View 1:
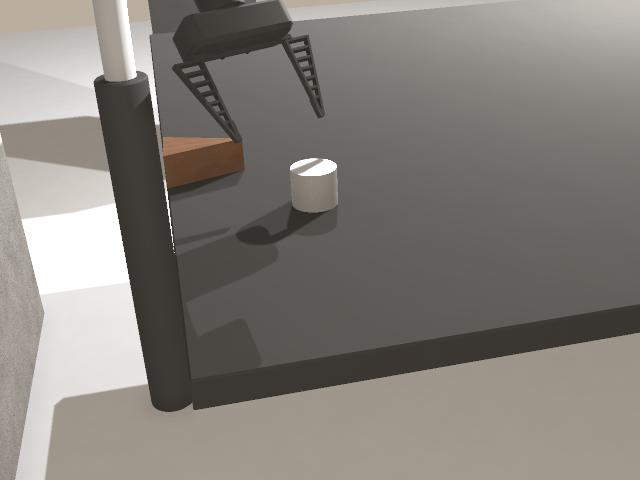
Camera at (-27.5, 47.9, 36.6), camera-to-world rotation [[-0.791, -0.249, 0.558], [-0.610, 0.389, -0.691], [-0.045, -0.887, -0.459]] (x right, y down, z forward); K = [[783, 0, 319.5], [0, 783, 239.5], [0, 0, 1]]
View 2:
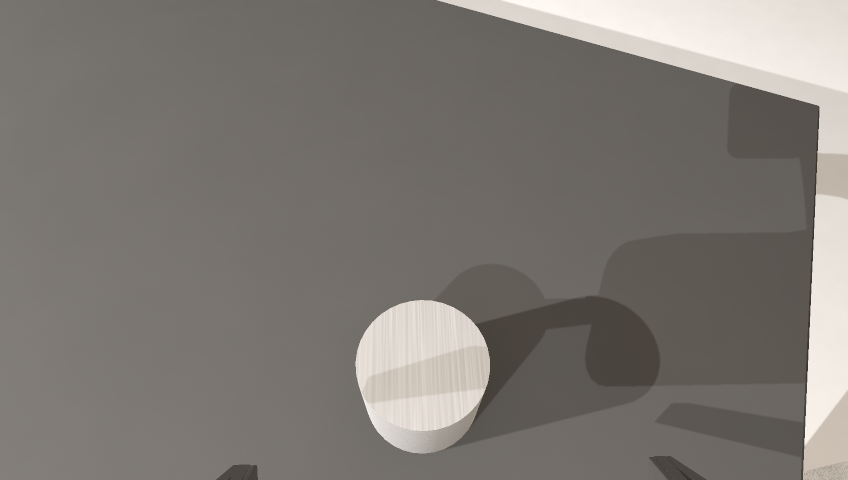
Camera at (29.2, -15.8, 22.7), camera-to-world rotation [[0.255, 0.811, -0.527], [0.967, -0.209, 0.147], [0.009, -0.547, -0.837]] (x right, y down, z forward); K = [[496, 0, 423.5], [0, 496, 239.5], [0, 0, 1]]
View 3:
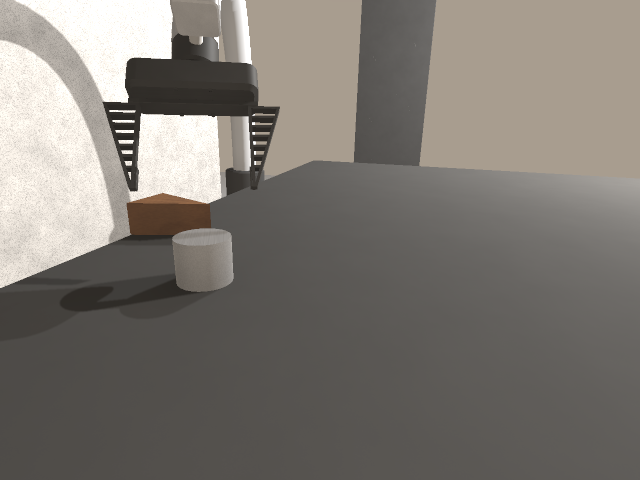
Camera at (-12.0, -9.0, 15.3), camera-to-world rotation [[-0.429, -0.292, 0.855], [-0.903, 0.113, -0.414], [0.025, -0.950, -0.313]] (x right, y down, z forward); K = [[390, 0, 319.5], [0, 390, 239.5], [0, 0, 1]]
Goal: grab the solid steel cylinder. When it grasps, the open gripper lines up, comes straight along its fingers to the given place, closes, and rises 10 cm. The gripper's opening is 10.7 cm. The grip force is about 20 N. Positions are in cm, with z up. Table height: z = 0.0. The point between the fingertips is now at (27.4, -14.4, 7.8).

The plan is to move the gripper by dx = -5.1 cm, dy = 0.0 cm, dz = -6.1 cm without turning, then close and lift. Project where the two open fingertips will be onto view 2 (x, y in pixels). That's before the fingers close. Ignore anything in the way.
(288, 371) and (535, 367)

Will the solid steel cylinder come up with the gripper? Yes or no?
Yes

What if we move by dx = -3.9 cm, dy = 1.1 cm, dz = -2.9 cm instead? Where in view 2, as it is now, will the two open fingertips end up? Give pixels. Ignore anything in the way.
(301, 367) and (591, 362)

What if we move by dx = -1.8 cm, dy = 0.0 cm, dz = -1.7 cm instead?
(268, 423) and (598, 417)
